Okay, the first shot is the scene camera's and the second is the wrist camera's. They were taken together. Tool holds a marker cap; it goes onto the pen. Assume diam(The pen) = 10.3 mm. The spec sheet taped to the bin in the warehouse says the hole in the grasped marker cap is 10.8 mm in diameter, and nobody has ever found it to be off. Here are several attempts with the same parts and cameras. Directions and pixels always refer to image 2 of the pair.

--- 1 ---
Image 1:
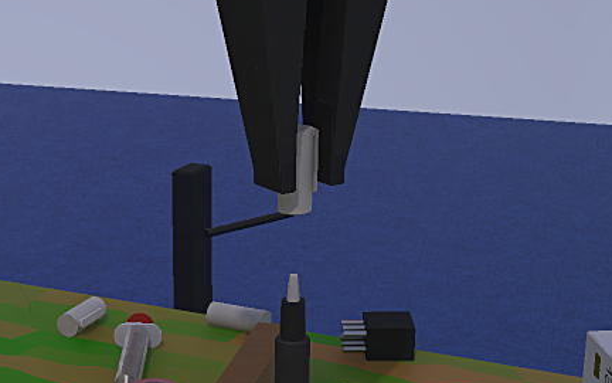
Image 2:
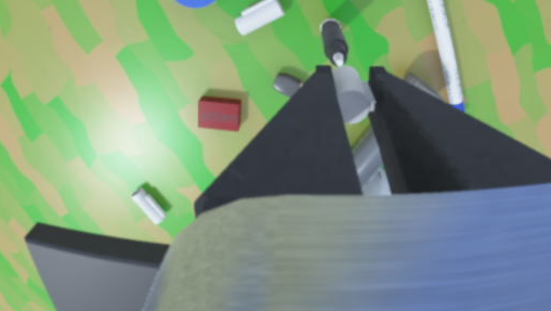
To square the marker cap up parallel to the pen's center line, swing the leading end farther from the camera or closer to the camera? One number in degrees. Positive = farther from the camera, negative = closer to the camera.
0
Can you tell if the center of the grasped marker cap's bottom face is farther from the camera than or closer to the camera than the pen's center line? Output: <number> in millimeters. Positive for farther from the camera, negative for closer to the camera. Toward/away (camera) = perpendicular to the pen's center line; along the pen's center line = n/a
0.0

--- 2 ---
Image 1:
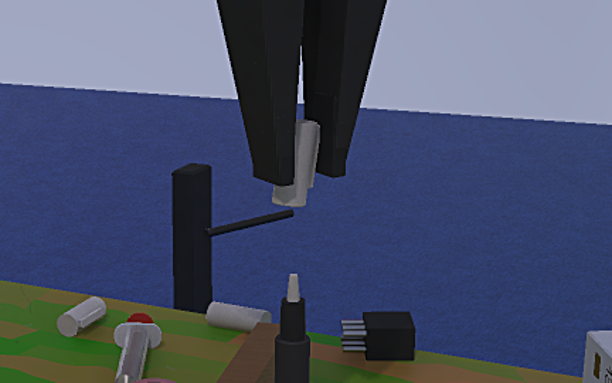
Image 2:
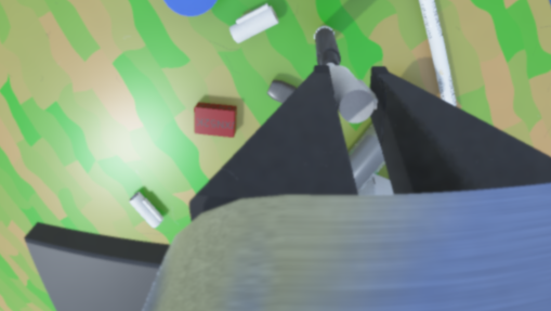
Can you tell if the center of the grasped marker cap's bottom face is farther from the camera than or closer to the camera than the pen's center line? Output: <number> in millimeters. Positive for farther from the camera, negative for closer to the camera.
-5.3

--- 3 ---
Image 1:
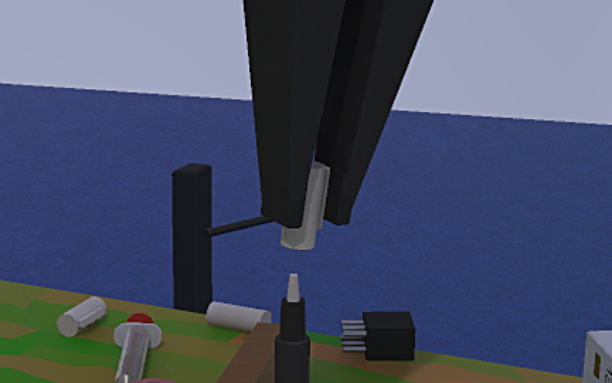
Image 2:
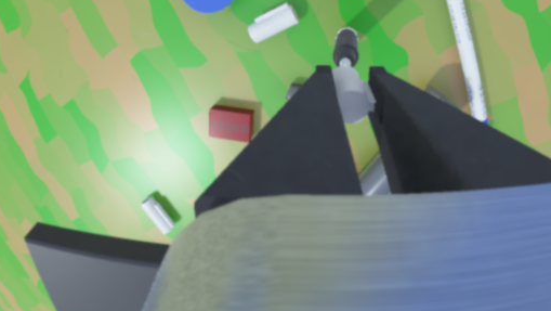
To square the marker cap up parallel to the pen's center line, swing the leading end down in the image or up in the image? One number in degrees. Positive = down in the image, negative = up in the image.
3
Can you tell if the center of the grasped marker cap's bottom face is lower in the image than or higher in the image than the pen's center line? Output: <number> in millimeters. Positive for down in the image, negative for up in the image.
2.1

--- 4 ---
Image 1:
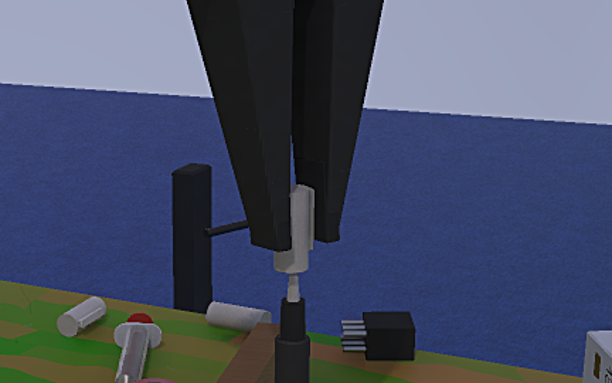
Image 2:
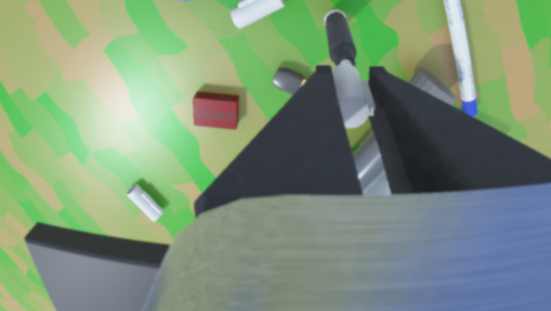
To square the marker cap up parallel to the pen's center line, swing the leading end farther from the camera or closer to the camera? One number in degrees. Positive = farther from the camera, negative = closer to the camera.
0
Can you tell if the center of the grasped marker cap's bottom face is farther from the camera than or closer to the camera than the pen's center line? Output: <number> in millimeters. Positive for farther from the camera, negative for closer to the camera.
0.2
